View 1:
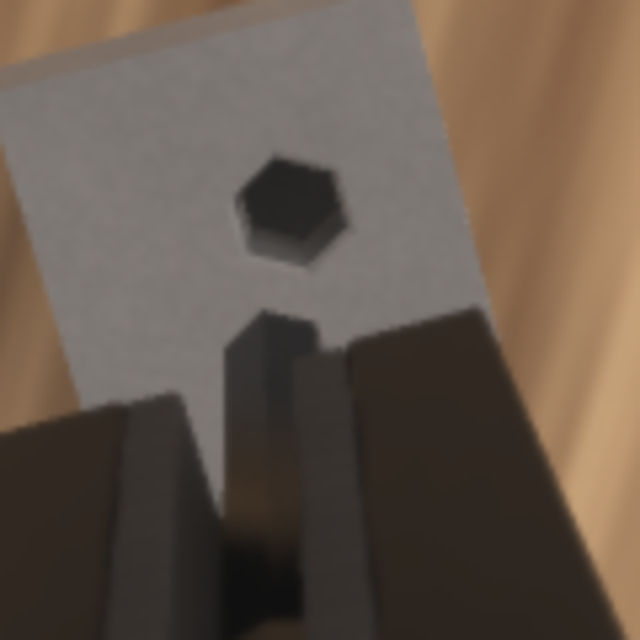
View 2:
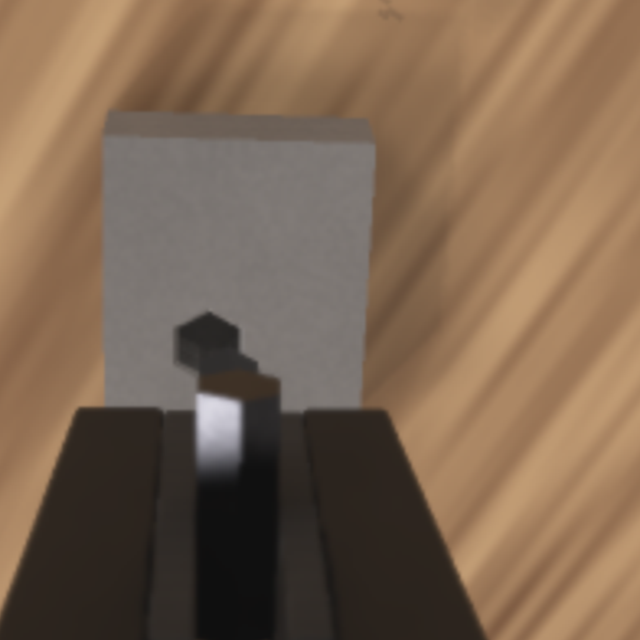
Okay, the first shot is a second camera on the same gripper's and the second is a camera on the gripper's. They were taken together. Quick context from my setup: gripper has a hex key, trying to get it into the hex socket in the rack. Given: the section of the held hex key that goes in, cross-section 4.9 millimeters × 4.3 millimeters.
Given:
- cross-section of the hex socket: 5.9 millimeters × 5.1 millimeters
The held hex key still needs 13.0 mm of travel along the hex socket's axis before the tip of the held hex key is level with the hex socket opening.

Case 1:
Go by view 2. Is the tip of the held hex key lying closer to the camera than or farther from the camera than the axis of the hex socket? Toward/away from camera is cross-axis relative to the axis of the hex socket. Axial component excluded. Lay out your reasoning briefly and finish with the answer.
View 2: tip at (228,376), hex socket at (208,346)
View 1: tip at (277,357), hex socket at (289,214)
Let g be the gap along the axis, d the offset away from view 2's camera, and s the offset to the right in view 2
s ≈ 1.5 mm
In view 2 it looks 2.2 mm out along the axis: 0.39 g + 0.92 d - 0.01 s = 2.2
In view 1 it looks 6.5 mm out along the axis: 0.24 g - 0.92 d + 0.3 s = 6.5
Solving: g = 13.1 mm, d = -3.2 mm
=> Closer
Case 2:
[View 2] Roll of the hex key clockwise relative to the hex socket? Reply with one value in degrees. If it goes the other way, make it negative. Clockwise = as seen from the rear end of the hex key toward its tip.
0
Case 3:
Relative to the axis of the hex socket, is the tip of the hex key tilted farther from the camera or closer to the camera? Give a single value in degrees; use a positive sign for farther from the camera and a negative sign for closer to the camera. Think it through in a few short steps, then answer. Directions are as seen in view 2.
If it were straight, the hex key would be seen about 24° from end-on
It's seen about 20° from end-on
Its rear end leans 24 - 20 = 4° closer to the camera, so its tip points farther from the camera
=> +4
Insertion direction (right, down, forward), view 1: [-0.06, -0.26, 0.96]
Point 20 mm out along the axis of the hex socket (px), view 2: (209,458)
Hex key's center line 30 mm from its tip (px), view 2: (234,559)
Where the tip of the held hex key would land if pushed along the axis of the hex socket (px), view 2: (226,310)
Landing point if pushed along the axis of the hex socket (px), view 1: (279,281)
